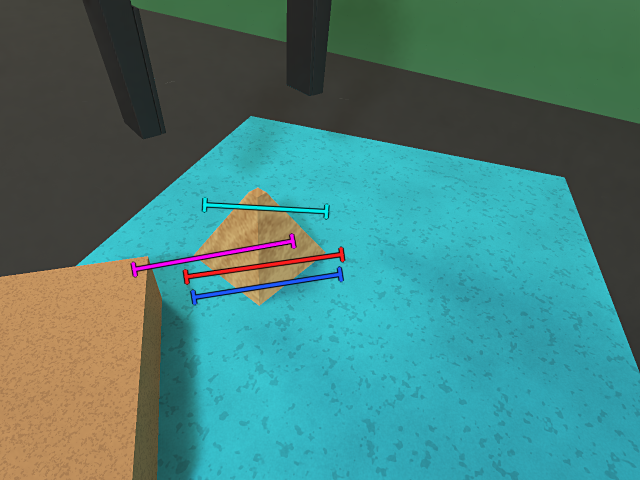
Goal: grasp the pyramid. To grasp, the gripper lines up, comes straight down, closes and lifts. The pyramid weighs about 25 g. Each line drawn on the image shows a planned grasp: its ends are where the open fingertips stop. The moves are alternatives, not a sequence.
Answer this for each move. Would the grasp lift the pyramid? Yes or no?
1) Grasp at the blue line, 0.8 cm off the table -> No
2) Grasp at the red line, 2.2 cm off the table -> No
